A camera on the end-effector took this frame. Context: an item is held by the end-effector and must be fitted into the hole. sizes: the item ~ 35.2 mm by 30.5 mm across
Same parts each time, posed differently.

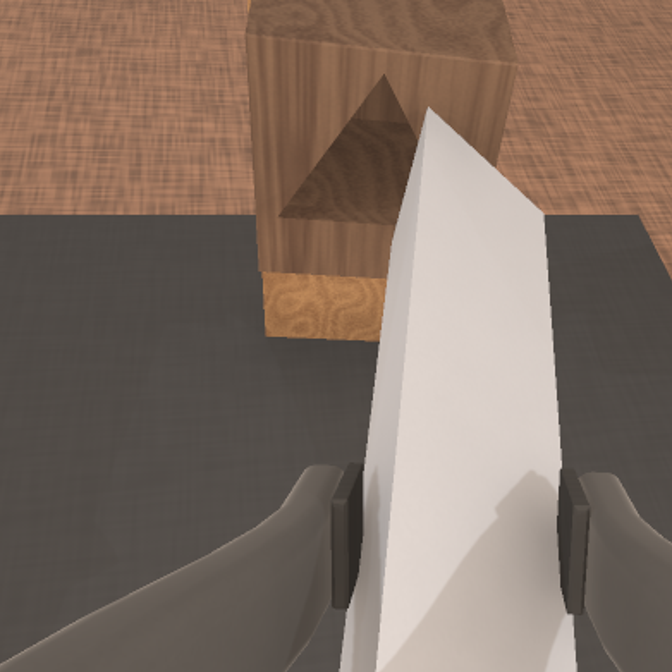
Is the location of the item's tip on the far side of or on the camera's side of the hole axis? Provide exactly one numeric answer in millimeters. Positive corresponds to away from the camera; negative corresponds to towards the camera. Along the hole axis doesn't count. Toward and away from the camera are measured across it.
2.6

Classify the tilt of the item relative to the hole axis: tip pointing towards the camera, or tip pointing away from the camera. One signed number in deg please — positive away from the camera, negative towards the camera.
1.2

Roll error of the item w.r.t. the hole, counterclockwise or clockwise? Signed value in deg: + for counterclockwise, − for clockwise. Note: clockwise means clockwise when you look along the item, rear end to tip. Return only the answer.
23.2

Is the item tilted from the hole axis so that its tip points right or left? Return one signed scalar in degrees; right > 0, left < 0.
6.0
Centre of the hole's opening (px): (375, 179)

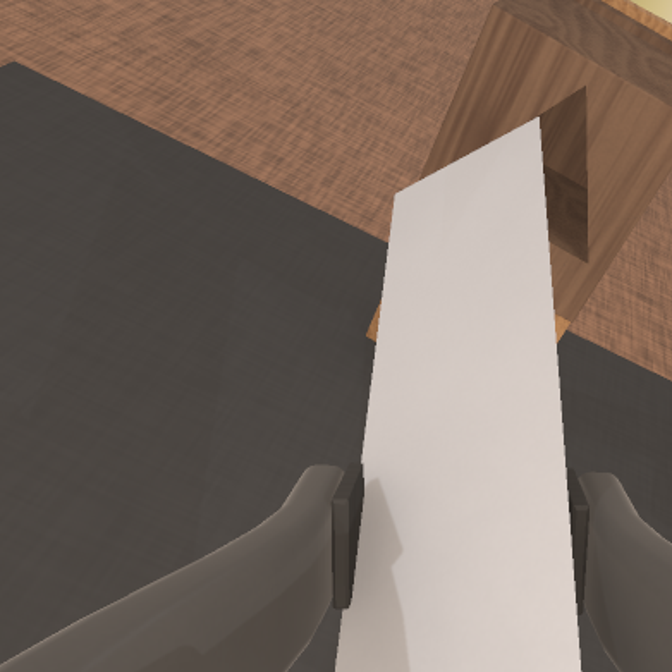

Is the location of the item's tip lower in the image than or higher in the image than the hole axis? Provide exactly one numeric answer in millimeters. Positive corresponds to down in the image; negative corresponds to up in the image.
-3.1

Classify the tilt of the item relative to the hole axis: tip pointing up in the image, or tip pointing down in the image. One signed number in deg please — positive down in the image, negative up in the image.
-15.4

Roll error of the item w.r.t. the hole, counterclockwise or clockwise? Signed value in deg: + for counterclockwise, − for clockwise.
-5.9

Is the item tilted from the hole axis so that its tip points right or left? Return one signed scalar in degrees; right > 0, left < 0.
-14.8
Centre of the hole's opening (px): (536, 180)

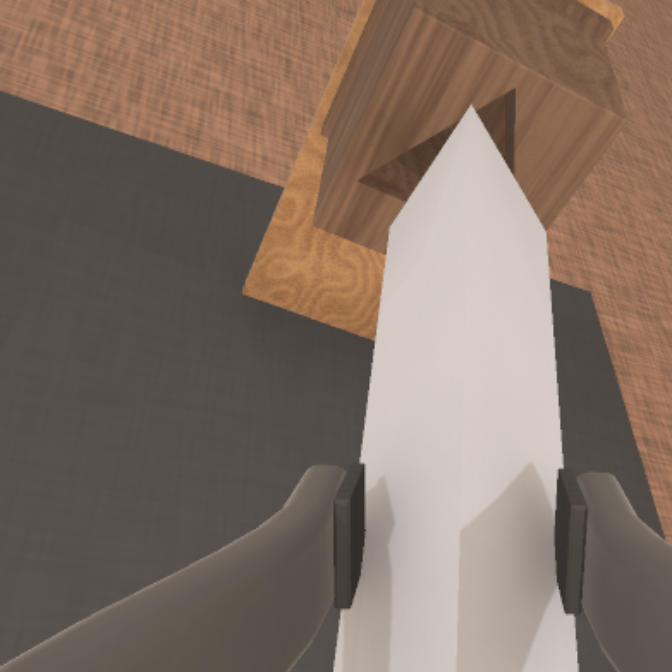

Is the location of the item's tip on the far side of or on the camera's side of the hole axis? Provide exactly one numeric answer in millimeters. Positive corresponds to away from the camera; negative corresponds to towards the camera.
-3.2

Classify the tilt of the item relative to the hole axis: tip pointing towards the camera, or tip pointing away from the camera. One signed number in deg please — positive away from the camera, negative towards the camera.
-1.6

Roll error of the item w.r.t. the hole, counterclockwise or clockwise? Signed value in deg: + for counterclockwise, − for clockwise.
26.9

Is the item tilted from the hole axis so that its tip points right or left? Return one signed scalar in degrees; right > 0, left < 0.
1.9
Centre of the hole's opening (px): (461, 177)

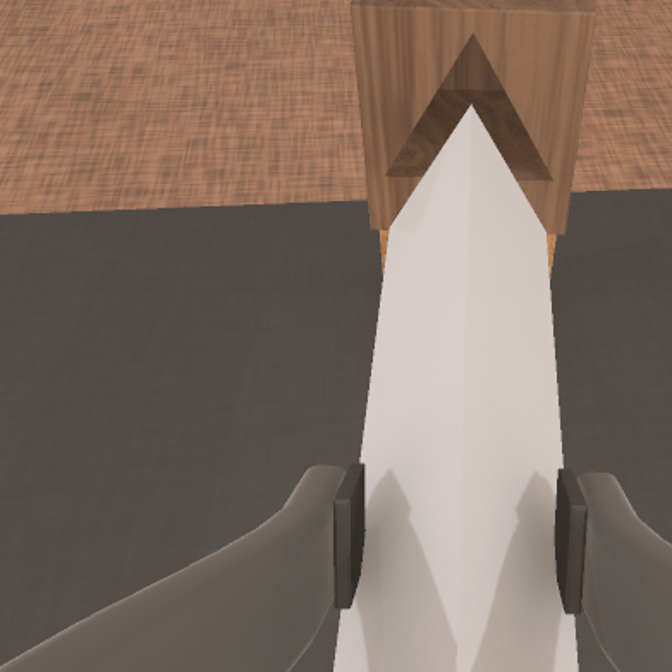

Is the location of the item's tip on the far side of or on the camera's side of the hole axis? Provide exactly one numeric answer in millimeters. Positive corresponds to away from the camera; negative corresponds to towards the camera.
0.0

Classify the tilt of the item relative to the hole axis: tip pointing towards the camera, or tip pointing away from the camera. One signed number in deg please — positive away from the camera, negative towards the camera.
0.0

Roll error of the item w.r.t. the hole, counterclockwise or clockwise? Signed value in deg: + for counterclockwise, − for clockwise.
0.0

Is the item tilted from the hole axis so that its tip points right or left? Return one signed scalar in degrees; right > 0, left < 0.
0.0
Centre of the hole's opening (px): (470, 134)

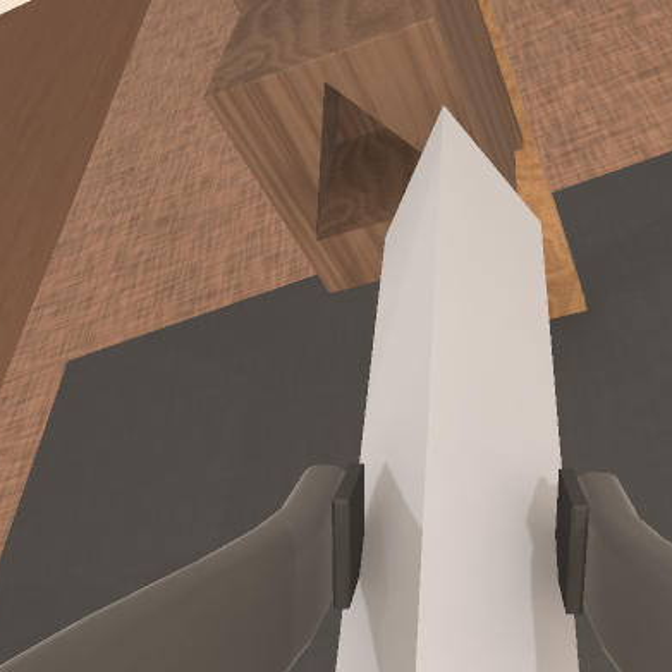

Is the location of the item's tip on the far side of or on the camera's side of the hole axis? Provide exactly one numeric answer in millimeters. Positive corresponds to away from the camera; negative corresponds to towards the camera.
-4.3

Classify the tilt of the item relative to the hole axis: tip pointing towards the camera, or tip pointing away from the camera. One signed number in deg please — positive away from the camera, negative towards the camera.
0.1

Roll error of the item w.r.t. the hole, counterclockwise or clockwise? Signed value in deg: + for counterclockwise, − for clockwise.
-12.4

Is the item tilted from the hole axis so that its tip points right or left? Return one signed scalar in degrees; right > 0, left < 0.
-0.4
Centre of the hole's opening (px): (373, 177)

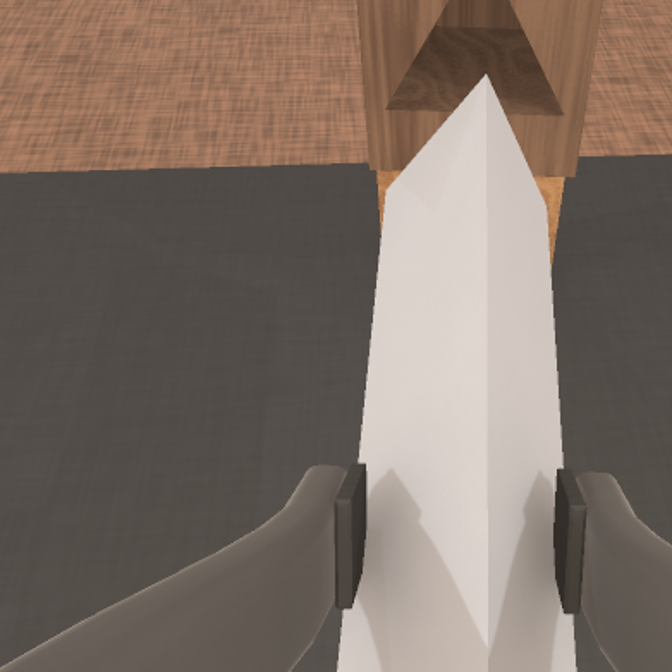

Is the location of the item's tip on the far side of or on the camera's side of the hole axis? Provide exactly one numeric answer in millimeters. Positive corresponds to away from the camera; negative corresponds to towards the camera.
8.3

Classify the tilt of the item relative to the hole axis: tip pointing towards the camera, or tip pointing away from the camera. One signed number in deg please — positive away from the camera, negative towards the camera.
-5.8

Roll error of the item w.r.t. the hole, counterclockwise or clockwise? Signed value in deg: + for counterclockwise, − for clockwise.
-5.1

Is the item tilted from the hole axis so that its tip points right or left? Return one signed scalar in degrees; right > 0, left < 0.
-0.4
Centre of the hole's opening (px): (477, 62)

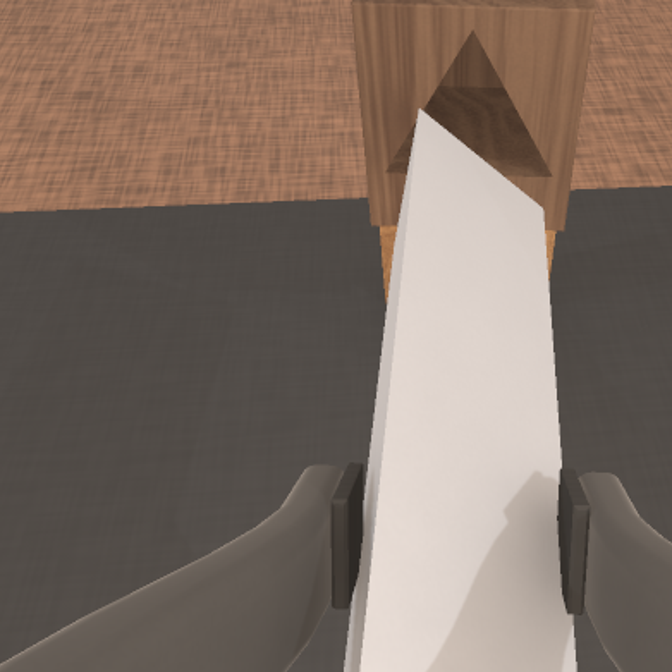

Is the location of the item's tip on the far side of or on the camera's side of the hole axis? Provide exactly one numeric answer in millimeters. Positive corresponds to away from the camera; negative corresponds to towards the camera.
-0.2

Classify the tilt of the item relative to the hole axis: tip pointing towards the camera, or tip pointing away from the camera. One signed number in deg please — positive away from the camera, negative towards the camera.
0.0

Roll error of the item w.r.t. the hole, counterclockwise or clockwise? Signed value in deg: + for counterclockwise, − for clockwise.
19.1

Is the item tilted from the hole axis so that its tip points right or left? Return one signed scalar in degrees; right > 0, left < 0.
0.0
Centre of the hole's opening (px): (470, 131)

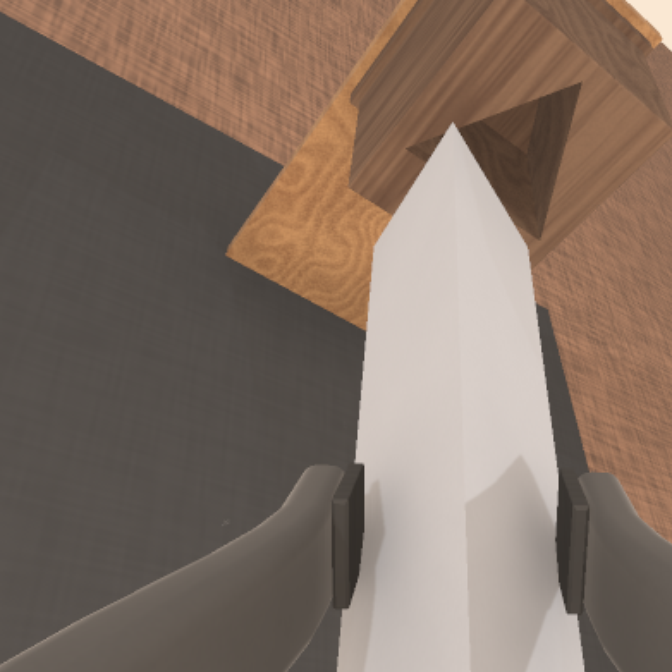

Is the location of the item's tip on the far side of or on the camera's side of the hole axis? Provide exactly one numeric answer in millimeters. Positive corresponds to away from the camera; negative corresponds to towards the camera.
1.5

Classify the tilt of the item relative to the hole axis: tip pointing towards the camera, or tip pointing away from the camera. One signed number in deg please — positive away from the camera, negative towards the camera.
0.0

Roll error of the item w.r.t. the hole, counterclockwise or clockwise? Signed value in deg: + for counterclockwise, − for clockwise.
37.3

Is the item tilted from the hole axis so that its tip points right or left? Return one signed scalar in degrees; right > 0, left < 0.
0.0
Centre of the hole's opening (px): (508, 161)
